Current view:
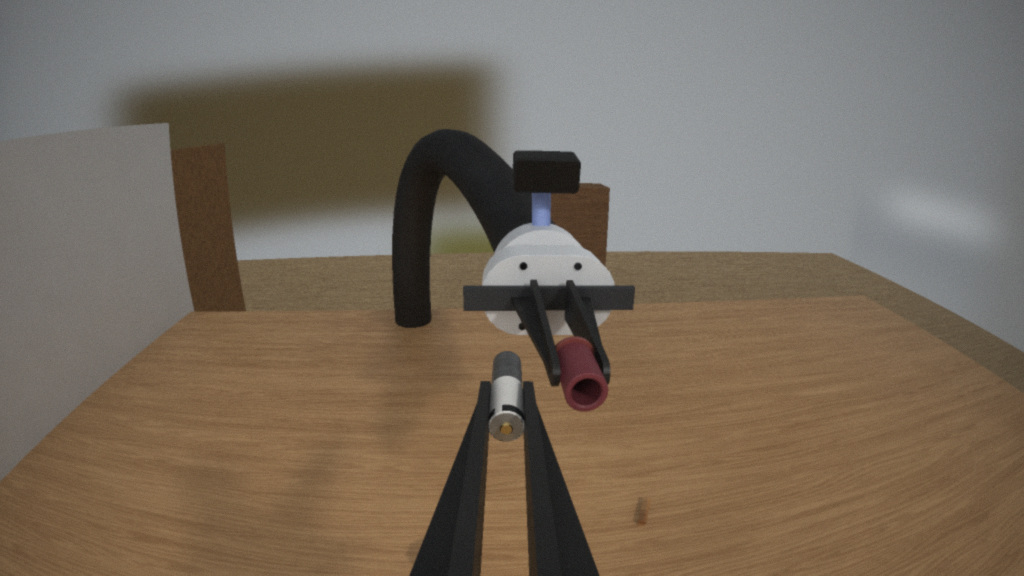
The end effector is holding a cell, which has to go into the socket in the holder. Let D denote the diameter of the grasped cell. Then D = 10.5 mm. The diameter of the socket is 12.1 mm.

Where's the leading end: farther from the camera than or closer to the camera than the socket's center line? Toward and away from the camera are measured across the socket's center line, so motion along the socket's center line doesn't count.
closer

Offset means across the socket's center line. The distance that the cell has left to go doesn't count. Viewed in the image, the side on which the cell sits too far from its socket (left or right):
Left

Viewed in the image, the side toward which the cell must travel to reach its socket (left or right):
Right

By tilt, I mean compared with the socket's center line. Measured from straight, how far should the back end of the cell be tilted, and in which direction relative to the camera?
2°, away from the camera

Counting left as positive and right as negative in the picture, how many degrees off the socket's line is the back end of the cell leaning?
2°

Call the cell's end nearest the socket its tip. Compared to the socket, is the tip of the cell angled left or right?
Right.
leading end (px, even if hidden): (507, 363)
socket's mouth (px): (586, 393)
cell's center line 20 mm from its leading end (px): (506, 388)
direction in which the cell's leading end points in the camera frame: [0.01, -0.27, 0.96]
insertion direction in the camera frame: [-0.03, -0.29, 0.96]
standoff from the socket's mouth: 2.1 mm
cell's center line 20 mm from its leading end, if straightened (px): (509, 389)
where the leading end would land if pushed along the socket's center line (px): (506, 361)
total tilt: 3 deg
